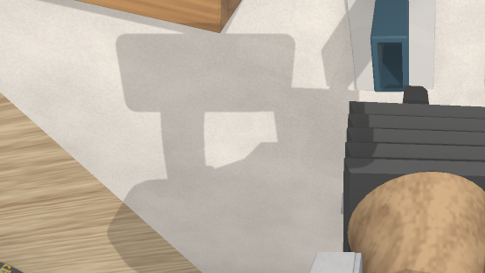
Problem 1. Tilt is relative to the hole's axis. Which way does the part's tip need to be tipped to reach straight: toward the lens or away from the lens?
Away from the lens, by 2°.
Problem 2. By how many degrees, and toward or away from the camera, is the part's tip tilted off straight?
2 degrees, toward the camera.
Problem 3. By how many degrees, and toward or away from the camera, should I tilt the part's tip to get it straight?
2 degrees, away from the camera.
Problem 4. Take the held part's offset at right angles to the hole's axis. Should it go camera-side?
Yes.
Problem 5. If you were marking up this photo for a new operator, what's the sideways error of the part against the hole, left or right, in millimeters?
Right, 5 mm
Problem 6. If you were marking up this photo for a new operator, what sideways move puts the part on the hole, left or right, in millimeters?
Left, 5 mm
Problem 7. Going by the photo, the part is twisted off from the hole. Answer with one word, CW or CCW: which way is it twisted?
CW
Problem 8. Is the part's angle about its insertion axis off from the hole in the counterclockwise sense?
No.
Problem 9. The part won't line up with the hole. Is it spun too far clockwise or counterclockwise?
It's spun 6° too far clockwise.
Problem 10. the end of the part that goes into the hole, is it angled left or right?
left
